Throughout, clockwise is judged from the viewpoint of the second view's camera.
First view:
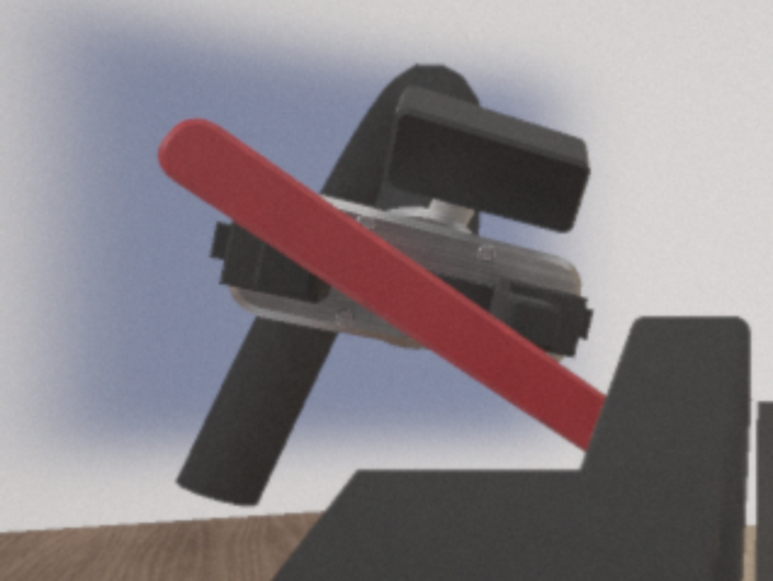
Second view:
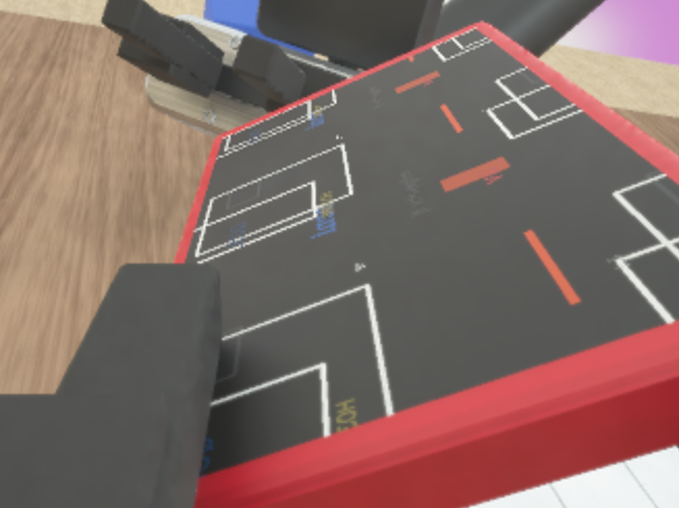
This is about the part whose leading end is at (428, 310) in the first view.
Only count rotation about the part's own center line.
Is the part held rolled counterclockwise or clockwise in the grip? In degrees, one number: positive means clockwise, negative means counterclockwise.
-23
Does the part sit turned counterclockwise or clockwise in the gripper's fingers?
Counterclockwise
